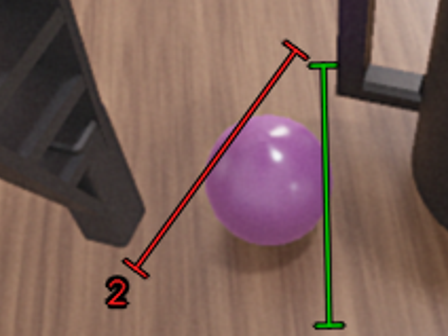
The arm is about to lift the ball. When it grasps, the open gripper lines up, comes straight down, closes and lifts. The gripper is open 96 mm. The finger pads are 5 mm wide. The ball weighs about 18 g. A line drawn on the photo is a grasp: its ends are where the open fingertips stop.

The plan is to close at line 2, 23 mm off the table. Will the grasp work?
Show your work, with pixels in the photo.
Open fingertips: (135, 268) and (295, 50)
Way in: clear.
The fingers overlap it by 9 mm from their tips.
They meet a corner or a slope.
That's too steep for friction to hold.
Answer: No
